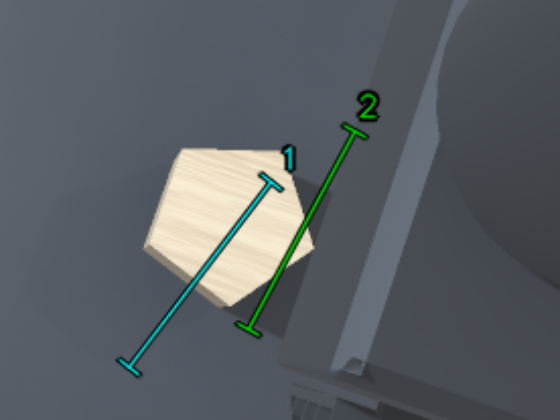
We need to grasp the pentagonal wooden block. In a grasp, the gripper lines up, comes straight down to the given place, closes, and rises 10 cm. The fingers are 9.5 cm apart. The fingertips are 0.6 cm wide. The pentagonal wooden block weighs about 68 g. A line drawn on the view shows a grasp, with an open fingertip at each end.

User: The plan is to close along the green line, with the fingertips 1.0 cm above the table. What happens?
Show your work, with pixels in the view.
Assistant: Open fingertips: (248, 329) and (354, 131)
Way in: clear.
The fingers overlap it by 3.1 cm from their tips.
They only catch its edge, so the first finger pushes it aside.
Answer: A finger catches its edge, and pushes it aside.
